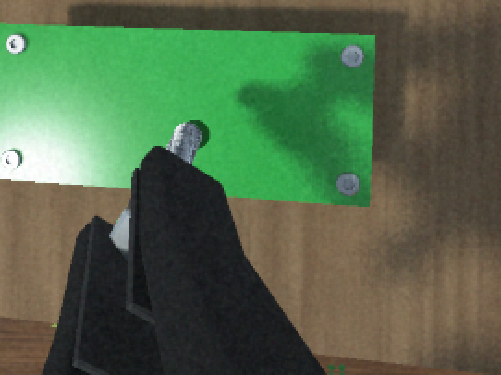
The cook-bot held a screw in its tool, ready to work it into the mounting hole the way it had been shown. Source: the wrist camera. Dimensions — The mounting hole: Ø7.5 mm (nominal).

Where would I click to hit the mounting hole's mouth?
[195, 134]
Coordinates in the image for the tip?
[187, 134]
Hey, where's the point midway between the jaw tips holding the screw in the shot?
[148, 213]
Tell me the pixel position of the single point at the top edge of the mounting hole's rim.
[195, 119]
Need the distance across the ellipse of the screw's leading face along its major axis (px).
27 px
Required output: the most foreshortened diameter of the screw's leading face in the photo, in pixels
25 px
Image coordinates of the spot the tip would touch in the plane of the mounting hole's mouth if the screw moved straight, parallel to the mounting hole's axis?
[199, 121]
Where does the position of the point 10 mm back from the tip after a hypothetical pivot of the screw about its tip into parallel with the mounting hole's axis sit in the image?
[182, 141]
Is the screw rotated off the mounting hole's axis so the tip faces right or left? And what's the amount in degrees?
Right, 3.2 deg
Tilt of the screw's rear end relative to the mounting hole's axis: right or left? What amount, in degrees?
Left, 3.2 deg
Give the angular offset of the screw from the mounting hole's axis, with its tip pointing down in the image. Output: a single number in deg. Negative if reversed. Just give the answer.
-15.0
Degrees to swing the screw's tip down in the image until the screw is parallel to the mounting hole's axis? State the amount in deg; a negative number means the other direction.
15.0
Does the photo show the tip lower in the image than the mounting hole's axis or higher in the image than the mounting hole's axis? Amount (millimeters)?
Higher, 3.3 mm
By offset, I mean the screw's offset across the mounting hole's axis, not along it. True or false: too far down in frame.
False
